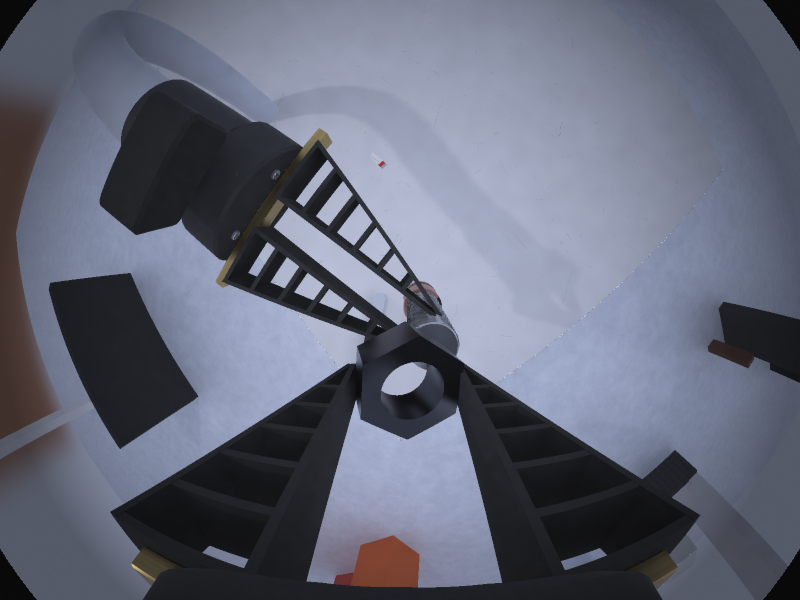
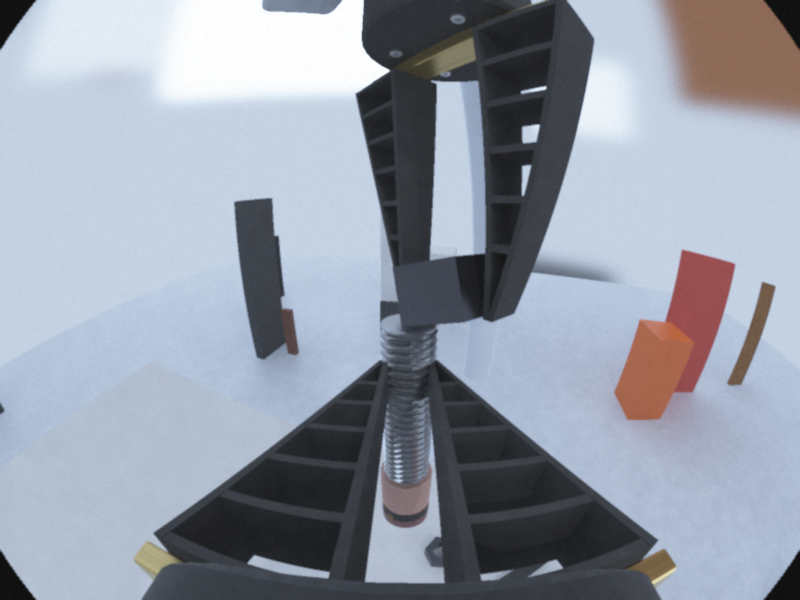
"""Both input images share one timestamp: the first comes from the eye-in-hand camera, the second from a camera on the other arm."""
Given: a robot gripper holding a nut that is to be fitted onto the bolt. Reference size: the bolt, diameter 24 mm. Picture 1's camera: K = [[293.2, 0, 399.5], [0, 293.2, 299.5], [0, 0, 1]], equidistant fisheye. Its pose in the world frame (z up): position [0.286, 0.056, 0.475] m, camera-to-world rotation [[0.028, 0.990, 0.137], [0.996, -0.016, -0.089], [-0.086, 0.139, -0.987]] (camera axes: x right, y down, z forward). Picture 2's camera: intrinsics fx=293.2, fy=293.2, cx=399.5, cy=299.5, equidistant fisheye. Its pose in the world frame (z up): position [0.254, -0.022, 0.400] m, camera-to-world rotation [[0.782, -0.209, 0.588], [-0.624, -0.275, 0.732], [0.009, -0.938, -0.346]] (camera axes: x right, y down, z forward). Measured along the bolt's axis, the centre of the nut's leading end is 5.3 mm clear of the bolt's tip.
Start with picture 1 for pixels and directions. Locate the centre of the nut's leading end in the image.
(400, 370)

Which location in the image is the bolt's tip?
(433, 347)

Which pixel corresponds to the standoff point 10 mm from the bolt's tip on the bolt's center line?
(435, 355)

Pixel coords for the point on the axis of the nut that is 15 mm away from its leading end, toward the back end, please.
(409, 385)

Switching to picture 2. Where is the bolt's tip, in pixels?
(408, 322)

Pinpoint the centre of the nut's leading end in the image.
(451, 314)

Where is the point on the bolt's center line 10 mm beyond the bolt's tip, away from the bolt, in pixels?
(409, 298)

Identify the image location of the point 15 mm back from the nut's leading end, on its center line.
(445, 275)

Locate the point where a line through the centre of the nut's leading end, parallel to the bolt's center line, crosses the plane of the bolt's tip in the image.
(450, 327)

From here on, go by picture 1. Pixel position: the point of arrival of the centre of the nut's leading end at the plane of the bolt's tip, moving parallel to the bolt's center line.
(400, 365)

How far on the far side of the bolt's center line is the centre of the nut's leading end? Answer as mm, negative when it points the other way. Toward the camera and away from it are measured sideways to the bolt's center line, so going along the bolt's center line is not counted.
7.3

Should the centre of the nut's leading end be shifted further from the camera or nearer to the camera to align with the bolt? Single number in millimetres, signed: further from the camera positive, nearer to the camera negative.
-7.3

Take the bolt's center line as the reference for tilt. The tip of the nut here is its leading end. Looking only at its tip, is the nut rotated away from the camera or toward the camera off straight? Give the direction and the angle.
Toward the camera, 2°

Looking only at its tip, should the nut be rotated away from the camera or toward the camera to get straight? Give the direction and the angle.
Away from the camera, 2°

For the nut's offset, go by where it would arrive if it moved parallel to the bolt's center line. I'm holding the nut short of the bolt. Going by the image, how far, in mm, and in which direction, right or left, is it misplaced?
15.4 mm, left

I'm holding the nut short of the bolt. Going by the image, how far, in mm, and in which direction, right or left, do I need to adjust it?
15.4 mm, right

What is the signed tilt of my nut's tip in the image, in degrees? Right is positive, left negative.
-15°

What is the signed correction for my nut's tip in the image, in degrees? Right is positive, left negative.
15°
